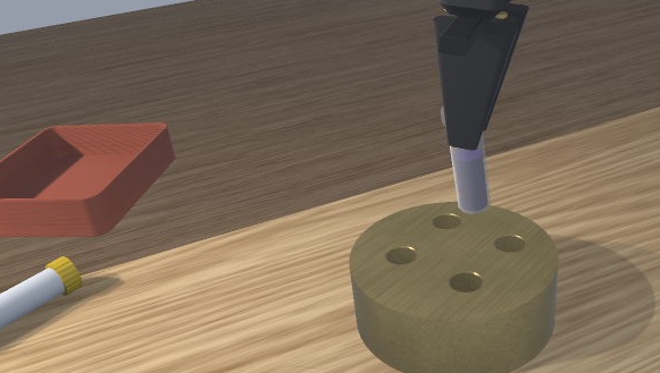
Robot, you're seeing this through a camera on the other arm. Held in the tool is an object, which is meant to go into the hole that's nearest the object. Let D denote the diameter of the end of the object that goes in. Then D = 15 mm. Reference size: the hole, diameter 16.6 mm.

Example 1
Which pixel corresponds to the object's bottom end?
x=474, y=205
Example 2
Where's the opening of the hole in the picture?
x=465, y=281
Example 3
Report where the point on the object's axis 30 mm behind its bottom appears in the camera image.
x=467, y=151
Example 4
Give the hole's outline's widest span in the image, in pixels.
33 px
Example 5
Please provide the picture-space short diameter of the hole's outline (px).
20 px
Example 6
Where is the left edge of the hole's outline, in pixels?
x=449, y=281
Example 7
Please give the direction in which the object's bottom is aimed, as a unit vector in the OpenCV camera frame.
[0.19, 0.81, 0.56]
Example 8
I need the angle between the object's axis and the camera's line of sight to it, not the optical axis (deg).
54°
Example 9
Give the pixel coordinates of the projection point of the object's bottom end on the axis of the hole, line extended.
x=464, y=206
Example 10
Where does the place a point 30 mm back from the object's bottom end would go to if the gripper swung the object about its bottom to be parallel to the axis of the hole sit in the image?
x=473, y=148
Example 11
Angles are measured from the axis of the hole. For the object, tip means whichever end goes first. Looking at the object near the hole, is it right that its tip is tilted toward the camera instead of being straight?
No
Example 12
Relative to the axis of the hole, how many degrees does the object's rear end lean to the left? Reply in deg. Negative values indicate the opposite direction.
+5
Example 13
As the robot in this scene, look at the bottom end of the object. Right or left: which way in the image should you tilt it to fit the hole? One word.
left
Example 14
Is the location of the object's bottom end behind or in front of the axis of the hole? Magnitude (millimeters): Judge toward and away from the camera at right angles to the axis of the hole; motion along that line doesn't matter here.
Behind, 1.1 mm
